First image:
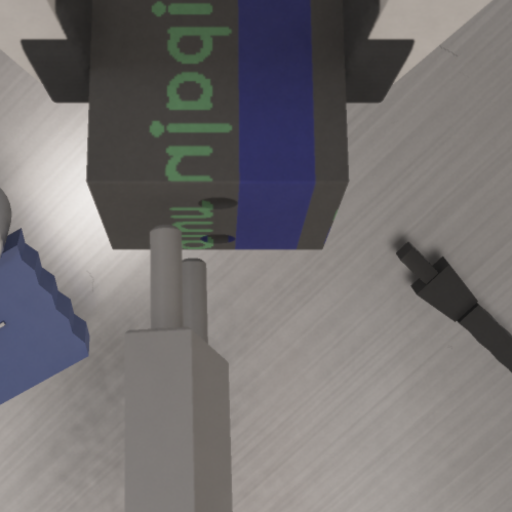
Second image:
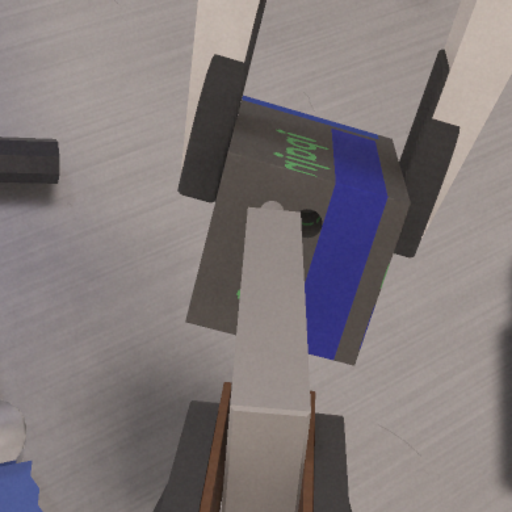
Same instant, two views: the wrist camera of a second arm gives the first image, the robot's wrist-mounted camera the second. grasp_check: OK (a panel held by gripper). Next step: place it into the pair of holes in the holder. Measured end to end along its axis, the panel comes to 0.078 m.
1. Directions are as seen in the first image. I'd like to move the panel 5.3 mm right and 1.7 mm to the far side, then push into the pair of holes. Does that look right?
No. Turn the panel 10° clockwise, as seen from its back end. Then make that move, and push it straight in.
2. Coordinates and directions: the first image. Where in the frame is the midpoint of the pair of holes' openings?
(217, 222)
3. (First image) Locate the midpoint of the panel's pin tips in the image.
(179, 245)
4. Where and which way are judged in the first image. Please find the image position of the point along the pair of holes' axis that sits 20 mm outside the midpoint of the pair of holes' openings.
(217, 362)
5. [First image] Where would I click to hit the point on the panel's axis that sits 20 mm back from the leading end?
(182, 389)
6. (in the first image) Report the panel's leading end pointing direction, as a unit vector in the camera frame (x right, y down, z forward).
[-0.02, -0.96, 0.28]
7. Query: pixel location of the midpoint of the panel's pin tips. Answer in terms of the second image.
(267, 260)
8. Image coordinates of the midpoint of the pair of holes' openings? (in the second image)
(293, 269)
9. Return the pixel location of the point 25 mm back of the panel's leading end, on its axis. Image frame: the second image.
(265, 319)
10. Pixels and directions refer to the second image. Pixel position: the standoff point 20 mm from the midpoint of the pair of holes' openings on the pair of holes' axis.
(292, 314)
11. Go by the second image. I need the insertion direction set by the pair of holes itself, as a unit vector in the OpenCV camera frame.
[-0.01, -0.47, 0.88]
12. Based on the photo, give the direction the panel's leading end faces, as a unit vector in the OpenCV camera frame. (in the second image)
[-0.03, -0.48, 0.88]
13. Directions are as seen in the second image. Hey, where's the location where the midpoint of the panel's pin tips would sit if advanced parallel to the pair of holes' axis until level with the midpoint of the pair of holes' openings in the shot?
(268, 252)
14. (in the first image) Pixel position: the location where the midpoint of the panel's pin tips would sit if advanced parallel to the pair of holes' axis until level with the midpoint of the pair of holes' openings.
(180, 218)
